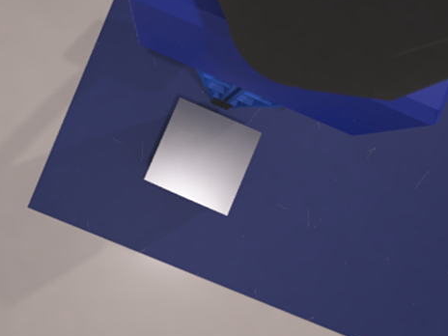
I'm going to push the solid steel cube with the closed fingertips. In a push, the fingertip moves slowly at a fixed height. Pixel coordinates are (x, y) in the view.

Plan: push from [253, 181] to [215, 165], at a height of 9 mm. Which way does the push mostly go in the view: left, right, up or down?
left

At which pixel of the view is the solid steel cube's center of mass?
[199, 156]

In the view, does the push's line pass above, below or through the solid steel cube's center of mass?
Through it

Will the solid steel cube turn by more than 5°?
No.
